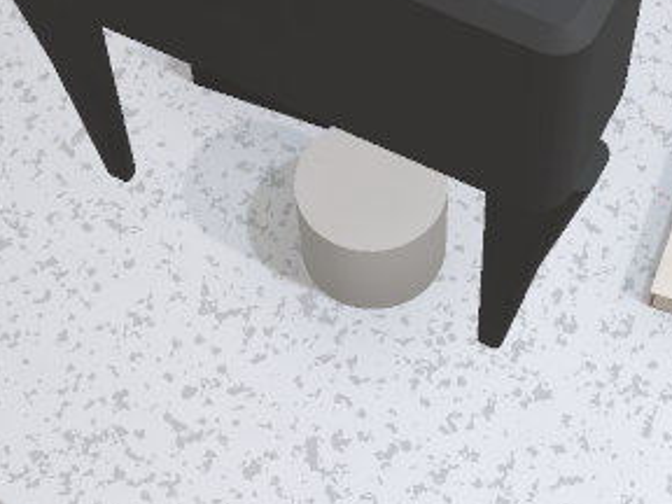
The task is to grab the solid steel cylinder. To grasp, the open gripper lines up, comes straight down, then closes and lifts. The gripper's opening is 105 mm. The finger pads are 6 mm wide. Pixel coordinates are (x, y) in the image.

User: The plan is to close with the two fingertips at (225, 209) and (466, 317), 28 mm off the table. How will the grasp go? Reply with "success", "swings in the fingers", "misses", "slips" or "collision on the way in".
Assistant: slips
